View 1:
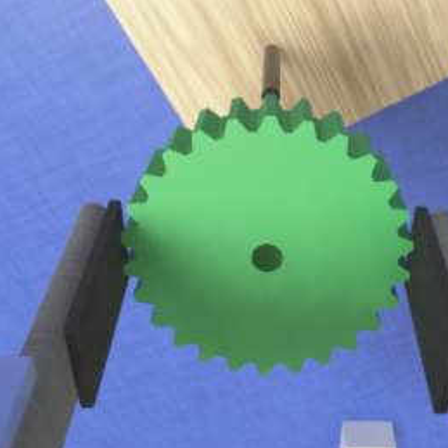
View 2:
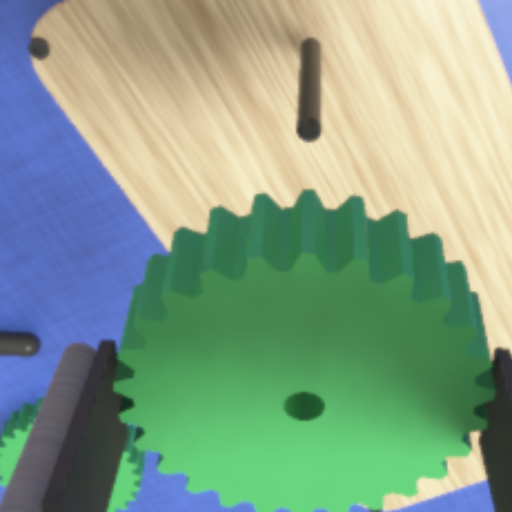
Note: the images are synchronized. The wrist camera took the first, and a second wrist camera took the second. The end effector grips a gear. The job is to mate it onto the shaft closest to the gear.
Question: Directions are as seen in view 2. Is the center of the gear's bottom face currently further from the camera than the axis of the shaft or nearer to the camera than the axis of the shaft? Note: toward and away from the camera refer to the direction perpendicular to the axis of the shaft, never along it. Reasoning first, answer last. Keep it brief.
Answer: View 2: leading end at (305, 341), shaft at (309, 132)
View 1: leading end at (268, 225), shaft at (270, 98)
Let g be the gap along the axis, d the offset away from view 2's camera, and s the offset to the right in view 2
s ≈ 0.1 mm
In view 2 it looks 28.6 mm out along the axis: 0.42 g + 0.91 d = 28.6
In view 1 it looks 23.7 mm out along the axis: 0.33 g - 0.94 d = 23.7
Solving: g = 69.7 mm, d = -0.7 mm
Answer: nearer
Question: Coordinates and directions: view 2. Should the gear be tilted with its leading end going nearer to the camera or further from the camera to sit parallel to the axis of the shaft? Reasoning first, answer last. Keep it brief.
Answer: If it were straight, the gear would be seen about 38° from end-on
It's seen about 42° from end-on
Its rear end leans 42 - 38 = 4° further from the camera, so its leading end points nearer to the camera
Answer: further
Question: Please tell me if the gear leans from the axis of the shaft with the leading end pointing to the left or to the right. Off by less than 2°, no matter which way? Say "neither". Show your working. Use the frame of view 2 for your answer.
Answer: Leading end at (305, 341)
10 mm back along its center line: (304, 390)
If it were straight, that would be at (304, 386)
The difference has a component of 0.1 px to the right
At about 7.38 px/mm, that's 0.1 / 7.38 = 0.0 mm
Its rear end leans asin(0.0 / 10) = 0° that way
Answer: neither
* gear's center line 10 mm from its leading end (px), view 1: (267, 250)
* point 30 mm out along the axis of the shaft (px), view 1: (270, 140)
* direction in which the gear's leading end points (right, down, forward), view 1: [0.00, -0.46, 0.89]
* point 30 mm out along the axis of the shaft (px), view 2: (307, 207)
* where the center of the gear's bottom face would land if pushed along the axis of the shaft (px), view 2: (309, 128)
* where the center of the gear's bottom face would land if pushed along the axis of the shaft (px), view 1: (270, 101)
